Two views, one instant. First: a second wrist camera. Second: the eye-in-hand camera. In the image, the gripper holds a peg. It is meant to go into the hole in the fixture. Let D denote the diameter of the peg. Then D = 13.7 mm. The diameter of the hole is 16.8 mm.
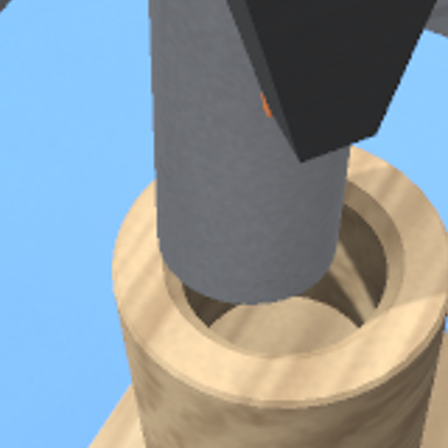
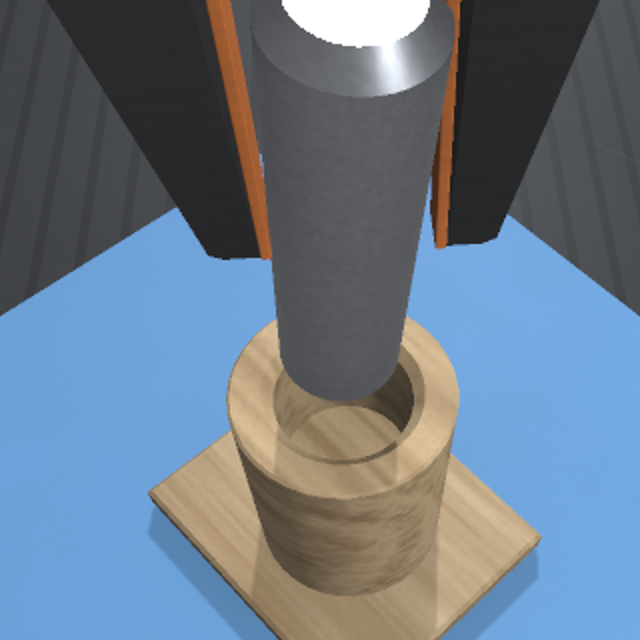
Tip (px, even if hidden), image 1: [247, 253]
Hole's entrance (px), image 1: [284, 257]
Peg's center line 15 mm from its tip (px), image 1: [254, 103]
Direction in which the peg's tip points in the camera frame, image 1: [-0.09, 0.59, 0.80]
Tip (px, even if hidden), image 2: [339, 356]
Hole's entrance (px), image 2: [343, 391]
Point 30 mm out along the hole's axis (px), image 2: [331, 202]
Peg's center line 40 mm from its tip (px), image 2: [351, 76]
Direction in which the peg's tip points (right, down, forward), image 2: [-0.10, 0.36, 0.93]
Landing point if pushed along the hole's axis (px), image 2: [340, 368]
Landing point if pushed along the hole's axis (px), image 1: [247, 272]

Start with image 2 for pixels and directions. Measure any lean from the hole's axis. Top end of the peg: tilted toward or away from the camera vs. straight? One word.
toward

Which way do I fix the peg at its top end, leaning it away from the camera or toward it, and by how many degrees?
Away from the camera, 5°

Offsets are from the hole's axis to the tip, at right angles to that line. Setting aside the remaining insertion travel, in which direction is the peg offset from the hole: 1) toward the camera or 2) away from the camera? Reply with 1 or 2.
2

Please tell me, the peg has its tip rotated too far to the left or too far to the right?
Too far to the left.

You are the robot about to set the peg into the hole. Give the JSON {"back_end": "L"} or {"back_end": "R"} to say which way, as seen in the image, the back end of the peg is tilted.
{"back_end": "R"}

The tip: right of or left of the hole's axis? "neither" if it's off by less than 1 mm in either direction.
neither

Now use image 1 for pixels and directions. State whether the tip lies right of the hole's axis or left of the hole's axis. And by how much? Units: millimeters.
Left, 3 mm

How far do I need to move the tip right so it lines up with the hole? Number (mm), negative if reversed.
3

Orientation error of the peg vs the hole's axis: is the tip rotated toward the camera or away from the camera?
Toward

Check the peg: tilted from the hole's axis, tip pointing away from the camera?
No
